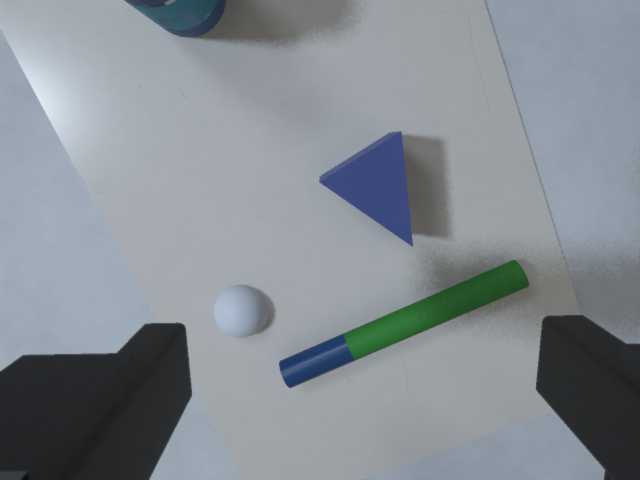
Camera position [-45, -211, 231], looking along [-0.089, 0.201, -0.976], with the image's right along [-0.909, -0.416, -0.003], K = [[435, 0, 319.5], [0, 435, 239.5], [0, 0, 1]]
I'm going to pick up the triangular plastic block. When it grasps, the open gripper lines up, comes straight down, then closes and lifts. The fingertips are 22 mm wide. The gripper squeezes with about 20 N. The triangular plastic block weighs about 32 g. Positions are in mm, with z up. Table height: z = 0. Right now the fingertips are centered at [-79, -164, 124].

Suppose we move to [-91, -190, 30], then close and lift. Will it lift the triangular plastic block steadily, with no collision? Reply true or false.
true

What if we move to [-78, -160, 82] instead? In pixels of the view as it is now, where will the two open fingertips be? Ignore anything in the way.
[219, 313] and [474, 308]

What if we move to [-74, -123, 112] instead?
[142, 444] and [438, 439]

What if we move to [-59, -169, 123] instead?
[130, 313] and [481, 306]

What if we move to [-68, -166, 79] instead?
[200, 282] and [454, 277]
